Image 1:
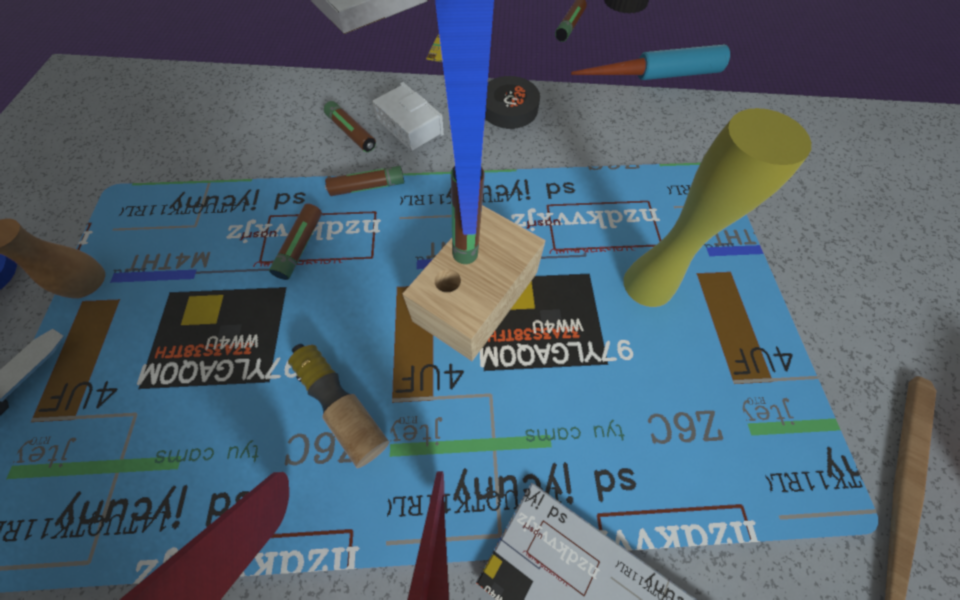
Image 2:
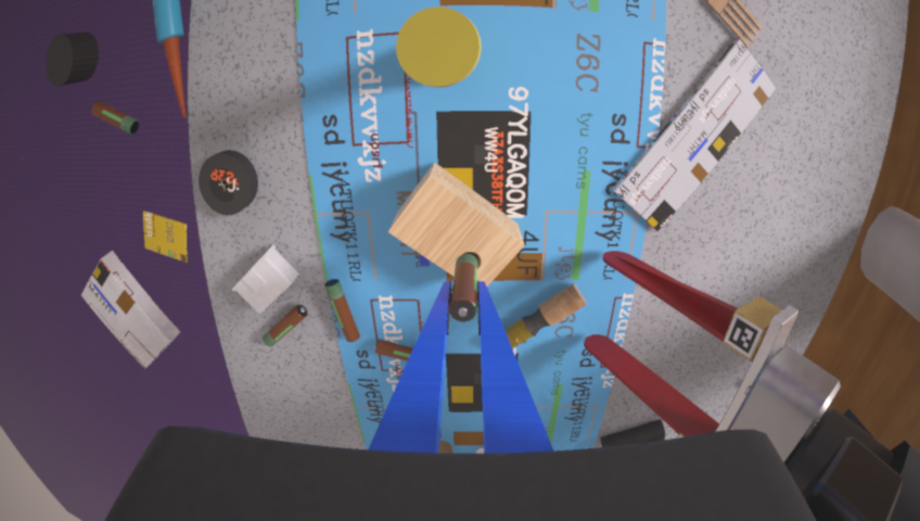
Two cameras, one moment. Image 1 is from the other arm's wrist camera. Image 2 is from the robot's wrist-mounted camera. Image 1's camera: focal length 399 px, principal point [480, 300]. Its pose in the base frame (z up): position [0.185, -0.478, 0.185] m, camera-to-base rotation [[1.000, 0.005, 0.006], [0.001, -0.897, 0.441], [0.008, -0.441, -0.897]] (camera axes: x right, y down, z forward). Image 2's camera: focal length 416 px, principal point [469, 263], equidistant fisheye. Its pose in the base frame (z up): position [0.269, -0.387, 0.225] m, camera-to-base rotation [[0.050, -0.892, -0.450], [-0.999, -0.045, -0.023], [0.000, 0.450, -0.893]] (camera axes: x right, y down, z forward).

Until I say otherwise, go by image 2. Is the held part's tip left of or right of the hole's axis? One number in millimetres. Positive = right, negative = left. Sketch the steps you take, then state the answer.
Tip at [466, 263], hole at [470, 261]
Gap along the axis ≈ 18.7 mm
Pushed straight in, it lands at [466, 247]
Its miss has a component of 3.3 px left
Scale that way ≈ 1.93 px/mm
Offset = 3.3 / 1.93 = 1.7 mm
Answer: -1.7

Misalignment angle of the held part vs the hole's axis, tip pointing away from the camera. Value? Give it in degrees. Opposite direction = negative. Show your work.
Tip at [466, 263]
30 mm back along its center line: [464, 293]
If it were straight, that would be at [466, 296]
The difference has a component of 2.8 px toward the camera
At about 2.09 px/mm, that's 2.8 / 2.09 = 1.3 mm
Its back end leans asin(1.3 / 30) = 2° that way, so its tip points away from the camera
Answer: +2

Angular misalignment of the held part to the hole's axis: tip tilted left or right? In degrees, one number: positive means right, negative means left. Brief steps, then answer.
Tip at [466, 263]
30 mm back along its center line: [464, 293]
If it were straight, that would be at [466, 296]
The difference has a component of 1.8 px left
At about 2.44 px/mm, that's 1.8 / 2.44 = 0.7 mm
Its back end leans asin(0.7 / 30) = 1° that way, so its tip points right
Answer: +1

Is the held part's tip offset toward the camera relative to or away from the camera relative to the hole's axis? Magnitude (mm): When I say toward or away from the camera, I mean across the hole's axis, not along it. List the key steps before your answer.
Image 2: tip at [466, 263], hole at [470, 261]
Image 1: tip at [465, 254], hole at [447, 280]
Let g be the gap along the axis, d the offset away from image 2's camera, and s the offset to the right in image 2
s ≈ -1.7 mm
In image 2 it looks 0.9 mm out along the axis: 0.45 g + 0.89 d + 0.01 s = 0.9
In image 1 it looks 8.4 mm across the axis (right is positive): -0.99 d - 0.11 s = 8.4
Solving: g = 18.4 mm, d = -8.3 mm
Answer: 8.3 mm toward
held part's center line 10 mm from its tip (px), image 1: [465, 239]
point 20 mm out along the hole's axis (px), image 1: [444, 256]
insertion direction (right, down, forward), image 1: [-0.01, 0.44, 0.90]
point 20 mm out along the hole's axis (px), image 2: [470, 280]
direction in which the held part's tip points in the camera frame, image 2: [0.02, -0.41, 0.91]
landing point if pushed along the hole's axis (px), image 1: [466, 276]

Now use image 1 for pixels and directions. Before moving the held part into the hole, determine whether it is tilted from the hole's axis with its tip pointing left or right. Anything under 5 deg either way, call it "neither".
neither

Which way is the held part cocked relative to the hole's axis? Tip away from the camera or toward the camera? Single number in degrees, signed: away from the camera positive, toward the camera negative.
-1
